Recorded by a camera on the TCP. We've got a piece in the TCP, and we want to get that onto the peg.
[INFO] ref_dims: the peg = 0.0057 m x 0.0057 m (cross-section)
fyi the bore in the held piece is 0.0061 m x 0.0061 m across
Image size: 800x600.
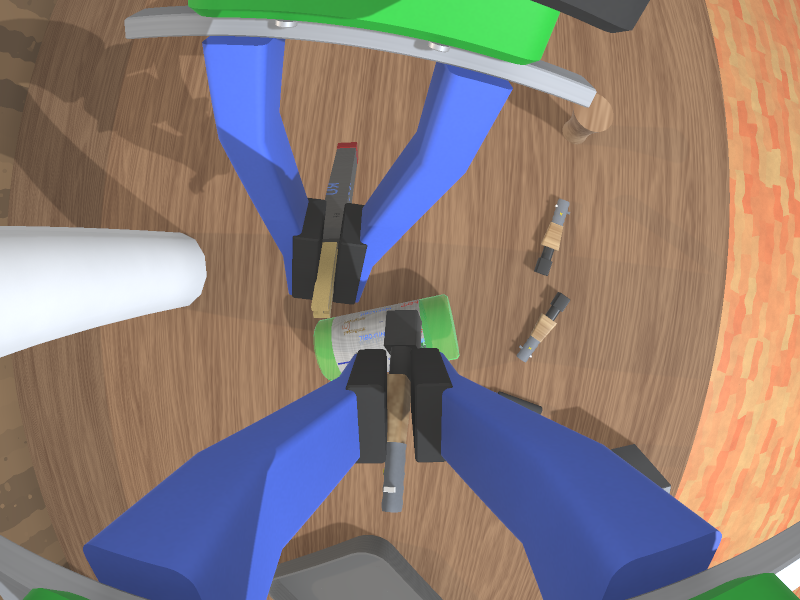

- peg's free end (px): [320, 312]
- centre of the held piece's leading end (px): [404, 316]
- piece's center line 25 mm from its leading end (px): [399, 391]
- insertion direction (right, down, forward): [-0.02, -0.74, 0.67]
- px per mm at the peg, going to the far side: 1.9
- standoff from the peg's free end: 2.6 mm
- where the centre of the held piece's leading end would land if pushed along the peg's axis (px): [404, 310]
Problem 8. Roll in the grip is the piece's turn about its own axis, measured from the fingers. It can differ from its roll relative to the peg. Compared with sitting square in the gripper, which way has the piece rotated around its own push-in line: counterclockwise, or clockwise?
It has rotated counterclockwise, by 11 degrees.
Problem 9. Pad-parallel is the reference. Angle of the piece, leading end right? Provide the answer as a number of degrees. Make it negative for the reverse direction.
5
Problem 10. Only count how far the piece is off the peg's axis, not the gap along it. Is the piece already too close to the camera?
Yes
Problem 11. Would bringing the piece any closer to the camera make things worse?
Yes
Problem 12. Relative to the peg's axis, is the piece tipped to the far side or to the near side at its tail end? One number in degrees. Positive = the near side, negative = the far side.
-17
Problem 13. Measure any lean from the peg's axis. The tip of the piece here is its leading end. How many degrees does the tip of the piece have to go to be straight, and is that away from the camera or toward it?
17°, away from the camera
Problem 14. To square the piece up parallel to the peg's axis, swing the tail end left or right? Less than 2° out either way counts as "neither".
right
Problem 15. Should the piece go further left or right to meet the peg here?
left
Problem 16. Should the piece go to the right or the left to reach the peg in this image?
The left
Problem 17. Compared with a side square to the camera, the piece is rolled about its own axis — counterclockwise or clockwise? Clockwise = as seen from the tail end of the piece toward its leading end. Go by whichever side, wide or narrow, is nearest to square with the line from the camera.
counterclockwise
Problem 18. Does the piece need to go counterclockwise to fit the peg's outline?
No
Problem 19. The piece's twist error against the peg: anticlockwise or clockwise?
The twist error is anticlockwise.
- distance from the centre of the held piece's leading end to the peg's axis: 28.0 mm
